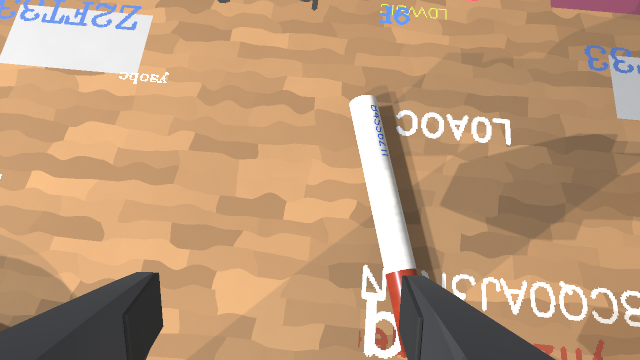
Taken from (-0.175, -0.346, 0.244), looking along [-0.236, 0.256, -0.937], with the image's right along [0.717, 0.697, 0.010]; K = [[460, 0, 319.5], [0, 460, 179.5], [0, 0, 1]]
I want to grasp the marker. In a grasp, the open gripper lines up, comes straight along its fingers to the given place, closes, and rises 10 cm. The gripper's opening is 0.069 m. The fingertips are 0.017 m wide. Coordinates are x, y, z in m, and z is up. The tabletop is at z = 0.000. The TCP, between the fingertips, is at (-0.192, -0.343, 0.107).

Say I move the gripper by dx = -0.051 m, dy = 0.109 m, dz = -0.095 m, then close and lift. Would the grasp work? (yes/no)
yes
